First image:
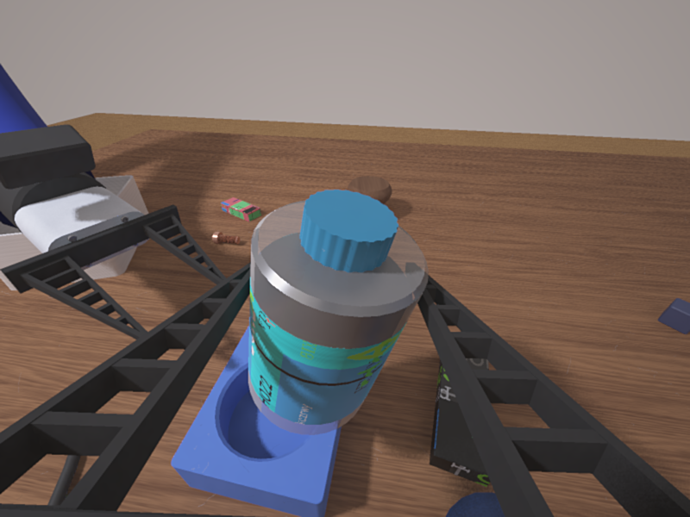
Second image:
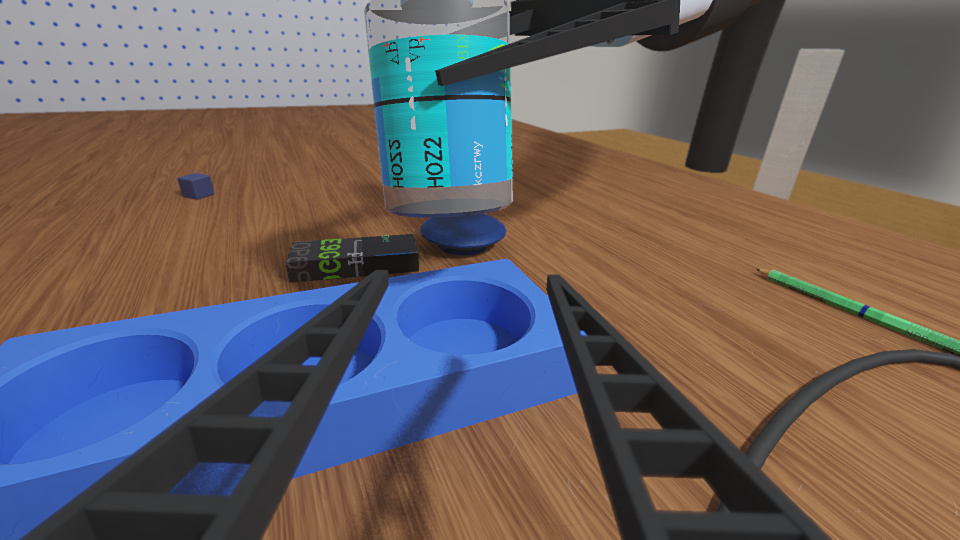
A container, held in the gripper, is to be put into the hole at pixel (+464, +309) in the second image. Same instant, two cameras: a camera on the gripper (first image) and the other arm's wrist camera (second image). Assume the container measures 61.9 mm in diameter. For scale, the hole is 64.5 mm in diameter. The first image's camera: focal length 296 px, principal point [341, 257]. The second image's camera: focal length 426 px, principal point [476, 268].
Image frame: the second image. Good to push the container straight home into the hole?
No. Swing the container's upper end 4° right and 11° toward the camera, pivoting on its leading end. Shift the container 7.4 mm right and 26.3 mm toward the camera. Then push it straight in.
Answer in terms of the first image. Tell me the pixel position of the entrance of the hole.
[272, 399]
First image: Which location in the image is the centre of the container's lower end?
[309, 372]
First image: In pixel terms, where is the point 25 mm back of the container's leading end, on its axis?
[317, 344]
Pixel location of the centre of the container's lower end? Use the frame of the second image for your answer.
[449, 206]
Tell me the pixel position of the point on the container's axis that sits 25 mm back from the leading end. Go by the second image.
[446, 154]
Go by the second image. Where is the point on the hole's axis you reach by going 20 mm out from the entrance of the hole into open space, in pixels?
[464, 272]
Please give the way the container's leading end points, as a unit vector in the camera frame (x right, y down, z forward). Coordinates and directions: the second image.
[0.04, 0.96, 0.29]
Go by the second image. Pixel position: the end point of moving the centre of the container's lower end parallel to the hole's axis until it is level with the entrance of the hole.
[449, 282]
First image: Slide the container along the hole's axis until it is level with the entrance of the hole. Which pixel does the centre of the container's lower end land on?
[313, 411]
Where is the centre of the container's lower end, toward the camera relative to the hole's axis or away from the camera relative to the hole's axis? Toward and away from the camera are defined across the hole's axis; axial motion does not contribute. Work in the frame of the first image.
toward
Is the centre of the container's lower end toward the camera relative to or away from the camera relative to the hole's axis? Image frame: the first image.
toward
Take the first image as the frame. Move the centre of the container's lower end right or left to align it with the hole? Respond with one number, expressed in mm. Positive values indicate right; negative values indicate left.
-23.1
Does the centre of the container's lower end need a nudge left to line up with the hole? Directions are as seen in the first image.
yes
